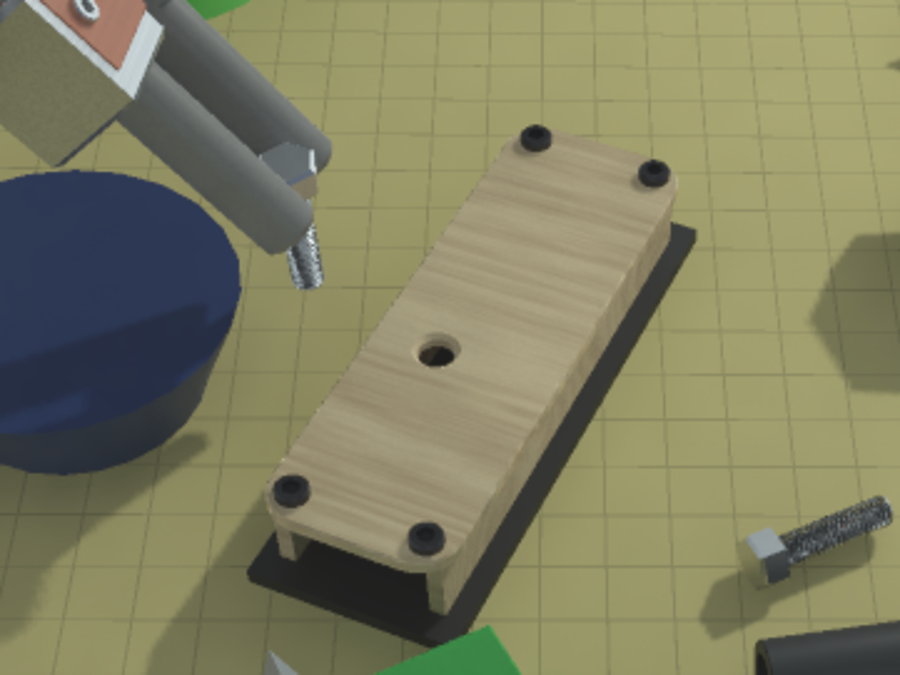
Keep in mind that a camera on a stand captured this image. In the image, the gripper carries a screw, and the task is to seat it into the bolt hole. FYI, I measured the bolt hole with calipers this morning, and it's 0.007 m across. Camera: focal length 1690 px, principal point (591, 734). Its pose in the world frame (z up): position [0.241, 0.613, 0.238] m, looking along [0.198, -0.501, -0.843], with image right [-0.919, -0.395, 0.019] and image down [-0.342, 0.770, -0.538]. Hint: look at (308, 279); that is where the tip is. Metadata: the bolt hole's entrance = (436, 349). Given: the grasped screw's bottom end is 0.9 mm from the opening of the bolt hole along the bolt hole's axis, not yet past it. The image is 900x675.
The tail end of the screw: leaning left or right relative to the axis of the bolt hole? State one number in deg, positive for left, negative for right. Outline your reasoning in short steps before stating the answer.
Tip at (308, 279)
20 mm back along its center line: (292, 197)
If it were straight, that would be at (294, 191)
The difference has a component of 1.7 px left
At about 5.81 px/mm, that's 1.7 / 5.81 = 0.3 mm
Its tail end leans asin(0.3 / 20) = 1° that way, so its tip points right
Answer: 1
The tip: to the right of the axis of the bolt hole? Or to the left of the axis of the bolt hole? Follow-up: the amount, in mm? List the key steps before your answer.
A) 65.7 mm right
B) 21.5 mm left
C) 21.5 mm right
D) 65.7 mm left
Tip at (308, 279), bolt hole at (436, 349)
Gap along the axis ≈ 0.9 mm
Pushed straight in, it lands at (308, 283)
Its miss has a component of 118.7 px left
Scale that way ≈ 5.53 px/mm
Offset = 118.7 / 5.53 = 21.5 mm
Answer: B
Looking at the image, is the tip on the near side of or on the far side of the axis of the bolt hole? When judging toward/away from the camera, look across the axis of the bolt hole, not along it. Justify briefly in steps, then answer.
Tip at (308, 279), bolt hole at (436, 349)
Gap along the axis ≈ 0.9 mm
Pushed straight in, it lands at (308, 283)
Its miss has a component of 78.5 px to the far side
Scale that way ≈ 3.89 px/mm
Offset = 78.5 / 3.89 = 20.2 mm
Answer: Far side
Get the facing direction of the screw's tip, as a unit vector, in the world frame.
[0.03, -0.07, -1.00]
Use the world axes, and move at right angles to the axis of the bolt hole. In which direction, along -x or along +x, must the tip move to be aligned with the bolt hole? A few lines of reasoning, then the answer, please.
Move right ≈ 21.5 mm, along [-0.85, -0.53, 0.00]
Move to the far side ≈ -20.2 mm, along [0.53, -0.85, 0.00]
x: 21.5 × -0.85 + -20.2 × 0.53 = -29.0 mm
Answer: -x
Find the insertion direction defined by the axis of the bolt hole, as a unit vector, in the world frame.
[0.00, 0.00, -1.00]
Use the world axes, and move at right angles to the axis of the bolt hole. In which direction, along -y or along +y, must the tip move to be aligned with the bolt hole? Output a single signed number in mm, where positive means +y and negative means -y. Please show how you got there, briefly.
Move right ≈ 21.5 mm, along [-0.85, -0.53, 0.00]
Move to the far side ≈ -20.2 mm, along [0.53, -0.85, 0.00]
y: 21.5 × -0.53 + -20.2 × -0.85 = 5.8 mm
Answer: 5.8
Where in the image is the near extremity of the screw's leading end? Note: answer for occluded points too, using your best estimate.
(309, 291)
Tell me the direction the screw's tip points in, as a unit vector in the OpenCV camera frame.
[-0.02, 0.47, 0.88]
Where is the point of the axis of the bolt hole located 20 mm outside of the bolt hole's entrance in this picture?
(429, 263)
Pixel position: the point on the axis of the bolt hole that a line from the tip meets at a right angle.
(435, 346)
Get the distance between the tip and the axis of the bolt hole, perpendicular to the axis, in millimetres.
29.5
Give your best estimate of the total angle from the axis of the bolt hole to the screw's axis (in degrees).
4
